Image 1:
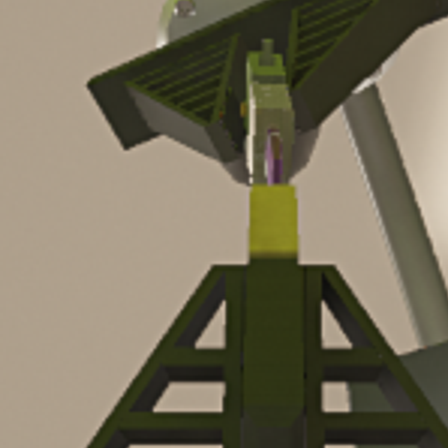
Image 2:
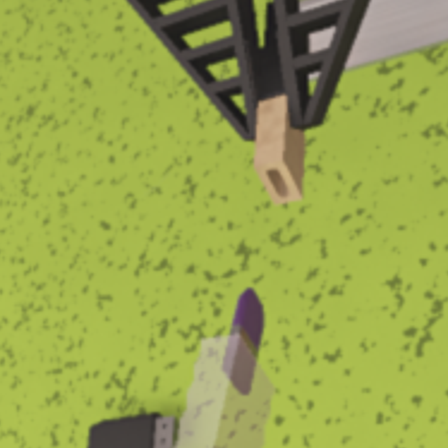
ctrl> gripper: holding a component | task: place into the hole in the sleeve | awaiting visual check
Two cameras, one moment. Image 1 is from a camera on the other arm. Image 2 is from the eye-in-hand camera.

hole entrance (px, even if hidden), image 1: x=273, y=225
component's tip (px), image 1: x=276, y=175
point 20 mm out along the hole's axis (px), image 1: x=273, y=152
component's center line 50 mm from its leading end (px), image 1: x=263, y=102
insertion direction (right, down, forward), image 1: [0.00, 0.54, -0.84]
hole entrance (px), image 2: x=278, y=183
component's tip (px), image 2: x=254, y=297
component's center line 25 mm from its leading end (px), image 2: x=225, y=426
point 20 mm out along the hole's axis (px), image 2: x=272, y=277
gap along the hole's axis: 29.1 mm
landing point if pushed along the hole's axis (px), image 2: x=265, y=152
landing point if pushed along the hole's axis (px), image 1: x=277, y=282
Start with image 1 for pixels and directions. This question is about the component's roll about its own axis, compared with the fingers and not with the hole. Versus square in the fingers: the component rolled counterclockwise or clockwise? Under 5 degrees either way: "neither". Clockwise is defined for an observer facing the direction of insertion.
counterclockwise
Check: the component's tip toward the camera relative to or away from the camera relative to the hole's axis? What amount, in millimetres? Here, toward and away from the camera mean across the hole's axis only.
away, 8.6 mm
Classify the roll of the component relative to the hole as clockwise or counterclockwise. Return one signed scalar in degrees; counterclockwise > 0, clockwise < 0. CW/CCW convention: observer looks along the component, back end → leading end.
3.1
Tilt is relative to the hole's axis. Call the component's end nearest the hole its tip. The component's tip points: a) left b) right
b
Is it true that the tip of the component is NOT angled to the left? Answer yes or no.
yes
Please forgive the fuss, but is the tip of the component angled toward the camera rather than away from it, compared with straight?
Yes
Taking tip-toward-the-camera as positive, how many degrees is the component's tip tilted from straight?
11.1 degrees
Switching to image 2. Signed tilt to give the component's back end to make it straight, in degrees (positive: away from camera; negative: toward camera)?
+9.2°
